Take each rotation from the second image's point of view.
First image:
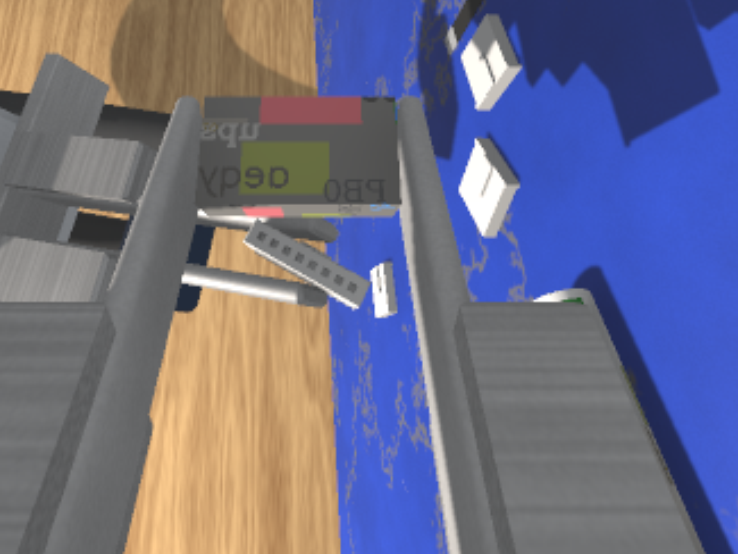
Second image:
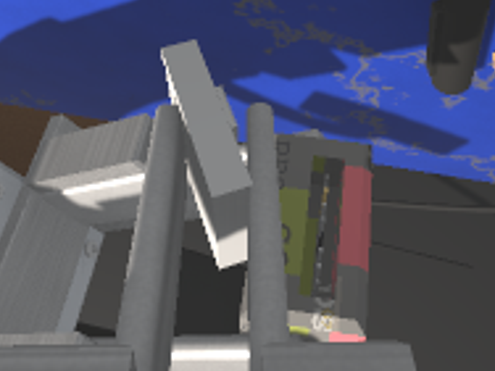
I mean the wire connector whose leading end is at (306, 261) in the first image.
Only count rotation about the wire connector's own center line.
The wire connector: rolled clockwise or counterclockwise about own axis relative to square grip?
Counterclockwise
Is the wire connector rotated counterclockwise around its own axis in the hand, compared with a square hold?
Yes
